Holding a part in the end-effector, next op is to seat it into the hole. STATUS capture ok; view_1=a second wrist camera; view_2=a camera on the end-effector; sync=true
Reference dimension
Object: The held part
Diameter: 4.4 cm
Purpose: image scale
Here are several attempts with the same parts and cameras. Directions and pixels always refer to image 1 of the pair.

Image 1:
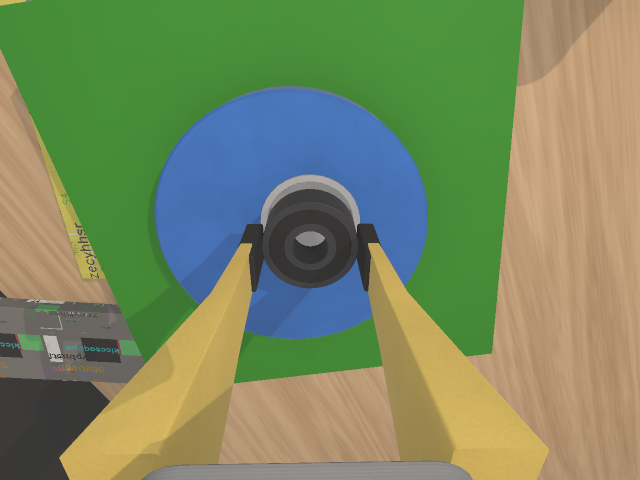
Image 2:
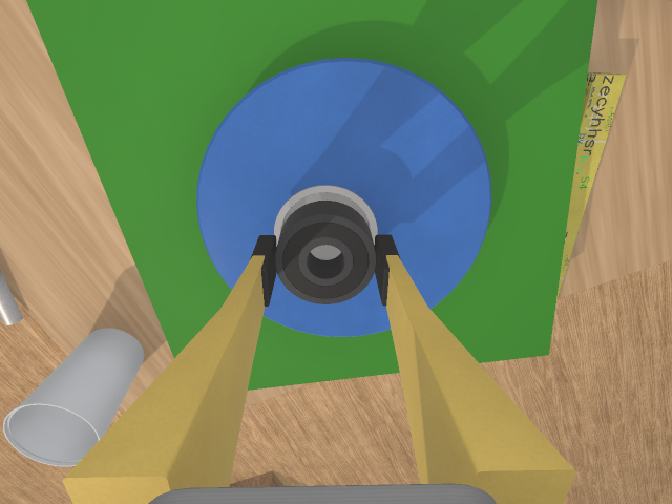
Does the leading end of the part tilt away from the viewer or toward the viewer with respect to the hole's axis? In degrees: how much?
0°
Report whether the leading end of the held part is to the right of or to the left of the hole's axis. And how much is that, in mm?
0.0 mm
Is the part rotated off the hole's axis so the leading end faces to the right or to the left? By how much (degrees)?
0°
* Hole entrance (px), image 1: [310, 223]
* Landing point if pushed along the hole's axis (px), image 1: [310, 223]
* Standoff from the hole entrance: 10.0 mm

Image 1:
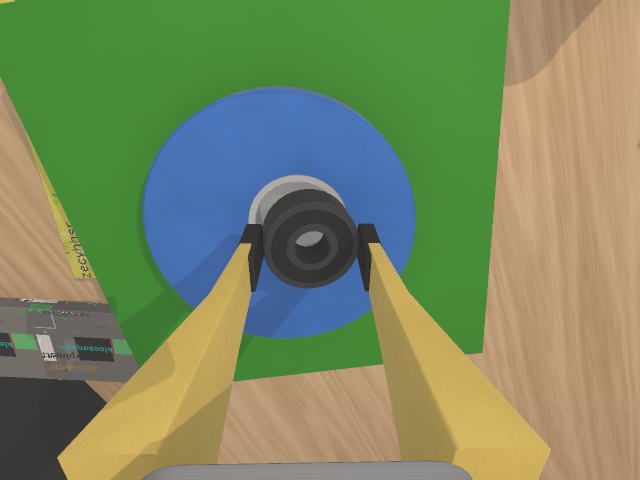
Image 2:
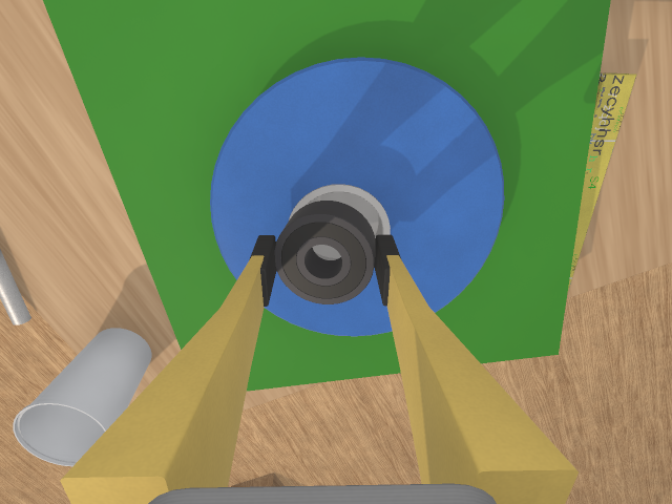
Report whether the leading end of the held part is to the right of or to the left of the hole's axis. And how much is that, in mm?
4.7 mm right
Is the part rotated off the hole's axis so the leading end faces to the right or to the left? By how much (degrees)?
9° left
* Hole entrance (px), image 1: [298, 223]
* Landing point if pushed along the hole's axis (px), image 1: [307, 222]
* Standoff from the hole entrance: 10.6 mm

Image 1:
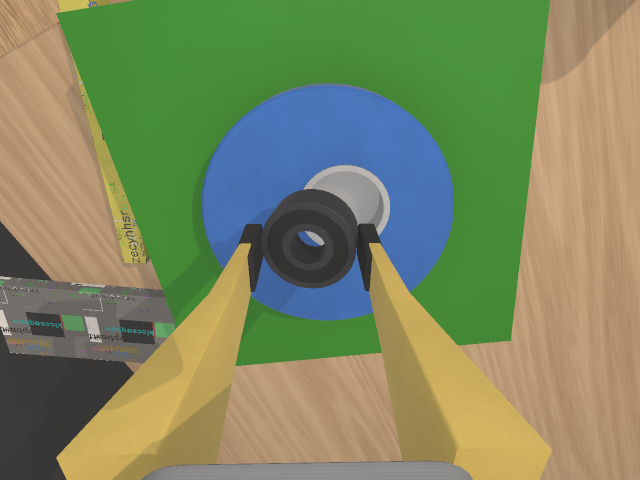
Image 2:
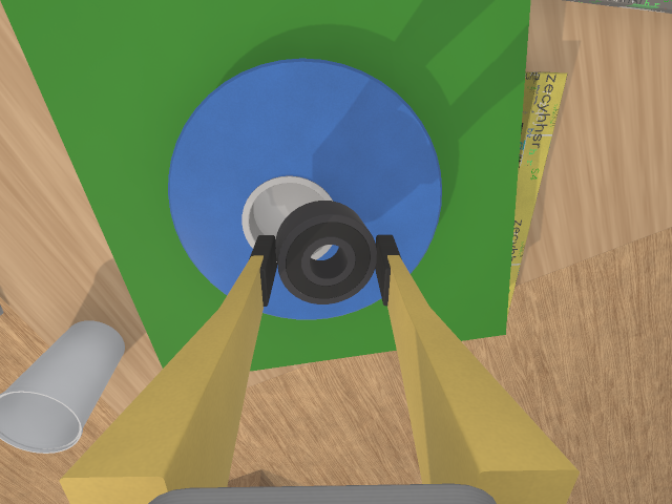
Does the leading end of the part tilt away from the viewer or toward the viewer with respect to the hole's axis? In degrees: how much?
0°
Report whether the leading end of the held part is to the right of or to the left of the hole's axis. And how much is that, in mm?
16.1 mm left
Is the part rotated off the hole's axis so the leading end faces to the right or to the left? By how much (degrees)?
8° right
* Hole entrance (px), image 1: [344, 210]
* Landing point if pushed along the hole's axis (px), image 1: [315, 210]
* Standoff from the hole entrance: 27.7 mm

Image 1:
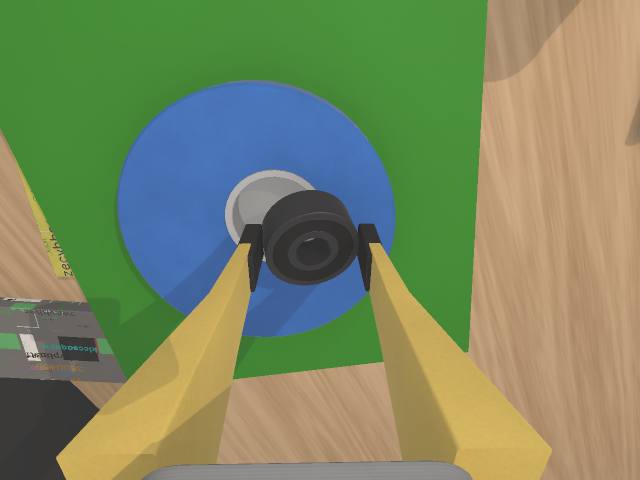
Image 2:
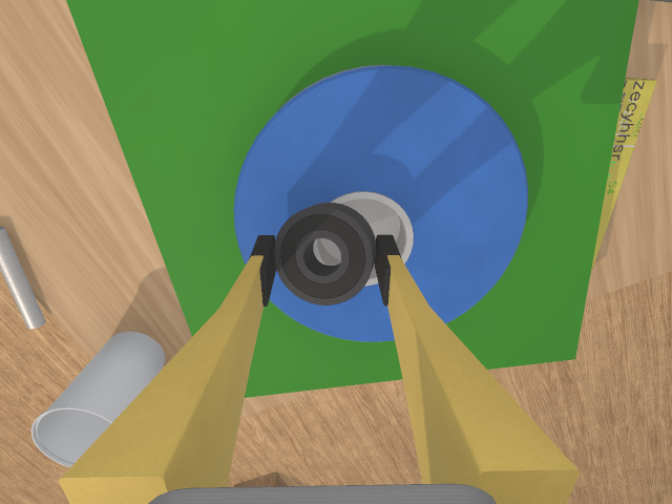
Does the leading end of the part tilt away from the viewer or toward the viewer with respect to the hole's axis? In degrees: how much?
12° toward
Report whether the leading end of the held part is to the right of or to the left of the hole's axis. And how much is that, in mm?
15.7 mm right
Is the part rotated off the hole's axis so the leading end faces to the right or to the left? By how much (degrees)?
13° left
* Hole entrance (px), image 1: [275, 219]
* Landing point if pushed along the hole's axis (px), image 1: [306, 220]
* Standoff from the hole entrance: 9.3 mm

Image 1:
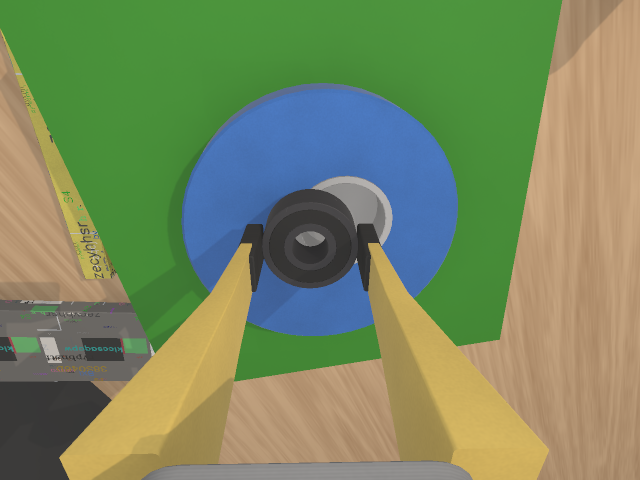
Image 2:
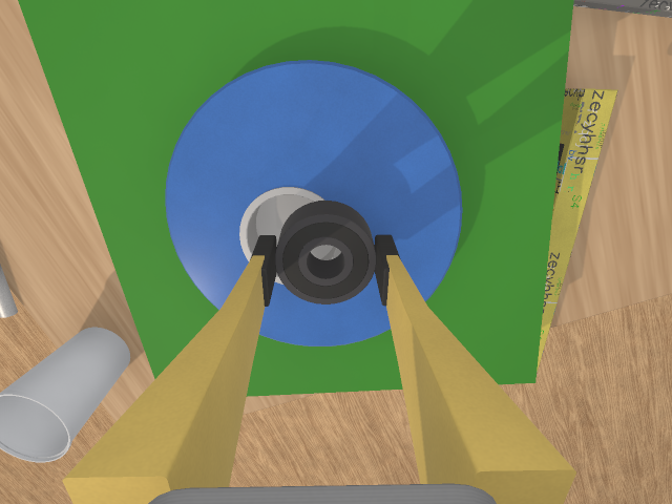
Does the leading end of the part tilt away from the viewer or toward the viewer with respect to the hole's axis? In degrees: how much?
5° away
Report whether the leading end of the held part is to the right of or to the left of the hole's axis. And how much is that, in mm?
17.0 mm left
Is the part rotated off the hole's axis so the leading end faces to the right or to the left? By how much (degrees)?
4° right
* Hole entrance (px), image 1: [343, 224]
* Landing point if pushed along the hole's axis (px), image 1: [309, 225]
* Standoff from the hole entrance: 6.1 mm
